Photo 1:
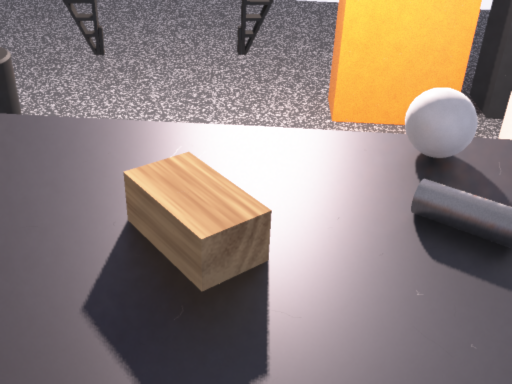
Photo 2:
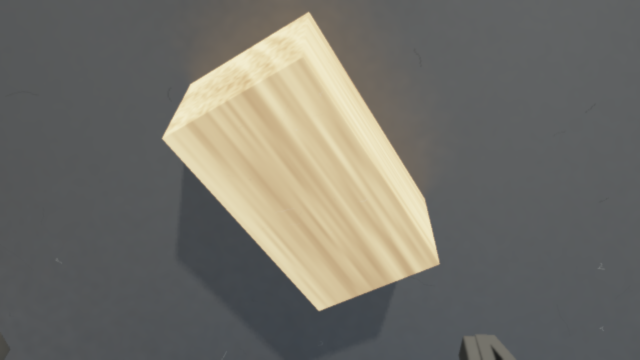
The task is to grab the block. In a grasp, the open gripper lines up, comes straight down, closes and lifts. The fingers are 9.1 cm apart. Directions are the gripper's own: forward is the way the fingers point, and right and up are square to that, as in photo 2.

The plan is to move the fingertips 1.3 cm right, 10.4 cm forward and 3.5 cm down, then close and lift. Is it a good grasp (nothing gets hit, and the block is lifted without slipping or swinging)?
Yes

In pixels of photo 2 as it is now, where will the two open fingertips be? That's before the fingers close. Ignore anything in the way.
(202, 178) and (427, 179)

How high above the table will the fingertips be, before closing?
2.8 cm

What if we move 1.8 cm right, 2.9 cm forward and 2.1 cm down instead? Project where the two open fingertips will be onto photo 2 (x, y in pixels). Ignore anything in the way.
(154, 298) and (494, 302)

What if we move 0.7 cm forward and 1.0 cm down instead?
(39, 337) and (446, 343)

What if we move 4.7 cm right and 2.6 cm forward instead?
(253, 249) and (636, 252)

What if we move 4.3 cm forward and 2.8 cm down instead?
(114, 276) and (417, 279)
